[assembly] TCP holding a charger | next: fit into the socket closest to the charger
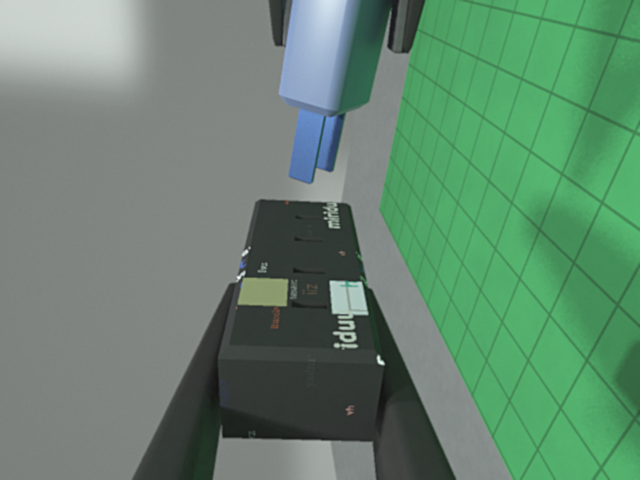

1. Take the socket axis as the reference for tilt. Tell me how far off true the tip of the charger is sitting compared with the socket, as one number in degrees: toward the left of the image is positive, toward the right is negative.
7°
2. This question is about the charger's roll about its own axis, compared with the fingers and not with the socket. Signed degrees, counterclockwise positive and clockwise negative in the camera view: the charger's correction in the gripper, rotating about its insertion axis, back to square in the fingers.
27°
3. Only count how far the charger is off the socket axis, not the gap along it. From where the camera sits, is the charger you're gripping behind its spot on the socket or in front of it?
Behind
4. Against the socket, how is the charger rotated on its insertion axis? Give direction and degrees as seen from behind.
Clockwise 27°
